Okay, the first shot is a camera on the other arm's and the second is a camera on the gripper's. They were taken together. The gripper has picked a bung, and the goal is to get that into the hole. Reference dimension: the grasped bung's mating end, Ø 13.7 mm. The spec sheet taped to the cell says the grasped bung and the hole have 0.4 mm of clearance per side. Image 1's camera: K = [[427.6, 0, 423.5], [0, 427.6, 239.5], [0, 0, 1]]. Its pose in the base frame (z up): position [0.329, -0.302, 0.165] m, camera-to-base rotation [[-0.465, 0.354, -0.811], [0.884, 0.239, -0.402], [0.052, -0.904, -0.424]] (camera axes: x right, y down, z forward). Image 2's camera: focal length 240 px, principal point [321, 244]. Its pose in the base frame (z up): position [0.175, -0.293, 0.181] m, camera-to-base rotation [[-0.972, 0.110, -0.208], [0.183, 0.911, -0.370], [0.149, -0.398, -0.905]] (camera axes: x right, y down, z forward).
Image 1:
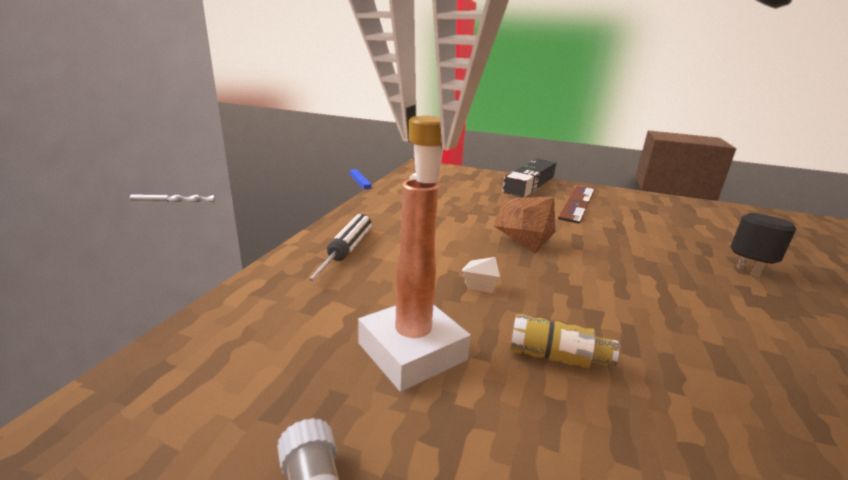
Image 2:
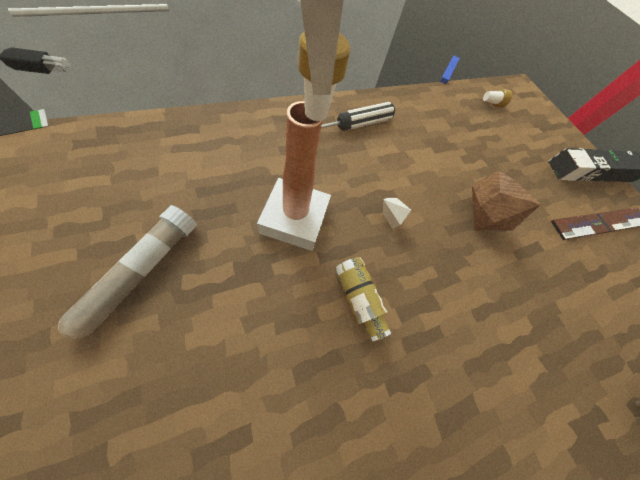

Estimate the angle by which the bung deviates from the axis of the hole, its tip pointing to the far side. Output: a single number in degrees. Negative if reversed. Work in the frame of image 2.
-0.6
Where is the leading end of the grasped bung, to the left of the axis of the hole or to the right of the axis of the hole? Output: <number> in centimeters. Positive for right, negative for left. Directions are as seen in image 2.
0.52
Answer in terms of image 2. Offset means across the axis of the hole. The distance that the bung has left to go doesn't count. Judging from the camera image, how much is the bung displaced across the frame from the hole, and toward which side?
5.2 mm toward the right
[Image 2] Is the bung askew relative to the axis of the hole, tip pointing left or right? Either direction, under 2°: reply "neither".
neither
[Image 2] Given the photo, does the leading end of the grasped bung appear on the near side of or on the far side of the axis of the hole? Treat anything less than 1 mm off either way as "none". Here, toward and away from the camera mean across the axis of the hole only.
none
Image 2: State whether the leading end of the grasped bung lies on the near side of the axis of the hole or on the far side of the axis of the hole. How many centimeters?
0.05 cm to the far side
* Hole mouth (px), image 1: [420, 183]
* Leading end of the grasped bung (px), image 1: [427, 179]
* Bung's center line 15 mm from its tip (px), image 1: [428, 149]
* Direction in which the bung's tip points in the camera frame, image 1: [-0.04, 0.90, 0.42]
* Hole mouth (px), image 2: [304, 113]
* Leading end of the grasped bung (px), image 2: [316, 113]
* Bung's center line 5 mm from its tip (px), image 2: [317, 103]
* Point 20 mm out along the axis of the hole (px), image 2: [309, 68]
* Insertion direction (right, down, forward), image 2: [-0.15, 0.40, 0.91]
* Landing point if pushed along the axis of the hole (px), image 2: [315, 114]
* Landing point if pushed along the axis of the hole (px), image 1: [427, 181]
